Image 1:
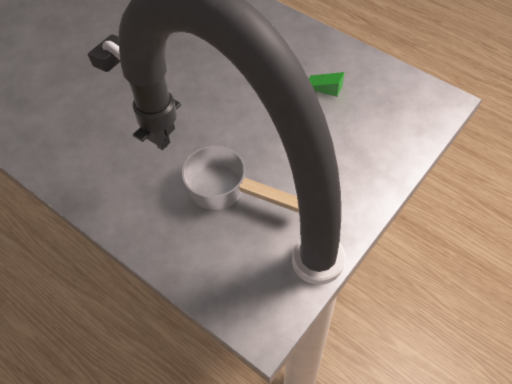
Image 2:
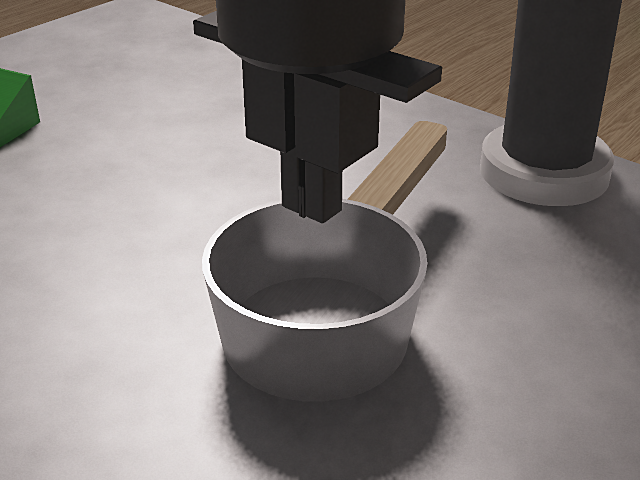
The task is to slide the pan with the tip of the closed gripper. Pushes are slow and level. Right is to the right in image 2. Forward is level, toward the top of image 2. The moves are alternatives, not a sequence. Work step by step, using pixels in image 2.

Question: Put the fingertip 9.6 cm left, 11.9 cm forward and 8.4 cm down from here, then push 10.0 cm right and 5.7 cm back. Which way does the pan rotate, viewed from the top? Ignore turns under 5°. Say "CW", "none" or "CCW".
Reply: Center of mass: (322, 295)
Path: (140, 221) to (320, 284)
Looking along the push, its line passes 2.1 cm right of the center of mass.
Pushing on the right turns it counterclockwise.
Answer: CCW

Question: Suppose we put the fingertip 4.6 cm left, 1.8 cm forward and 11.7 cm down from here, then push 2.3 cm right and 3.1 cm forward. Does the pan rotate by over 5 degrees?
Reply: Center of mass: (322, 295)
Path: (217, 394) to (268, 351)
Looking along the push, its line passes 0.1 cm left of the center of mass.
That leaves almost no lever to turn it.
Answer: No.
